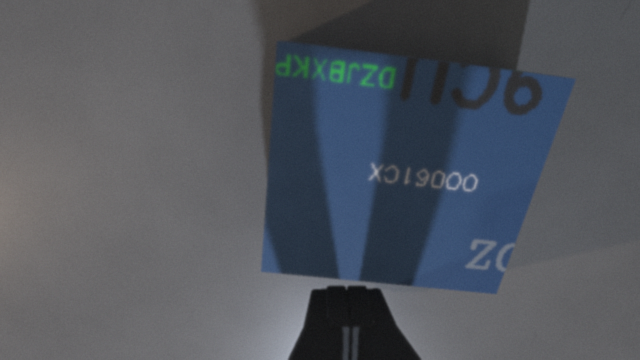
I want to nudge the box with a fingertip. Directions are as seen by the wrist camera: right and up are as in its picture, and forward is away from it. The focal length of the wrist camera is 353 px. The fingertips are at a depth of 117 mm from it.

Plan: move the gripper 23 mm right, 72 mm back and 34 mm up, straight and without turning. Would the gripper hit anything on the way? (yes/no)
yes

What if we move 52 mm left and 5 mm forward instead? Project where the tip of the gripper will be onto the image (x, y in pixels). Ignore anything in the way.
[193, 306]

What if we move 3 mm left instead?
[336, 311]

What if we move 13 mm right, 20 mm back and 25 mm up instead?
[399, 247]
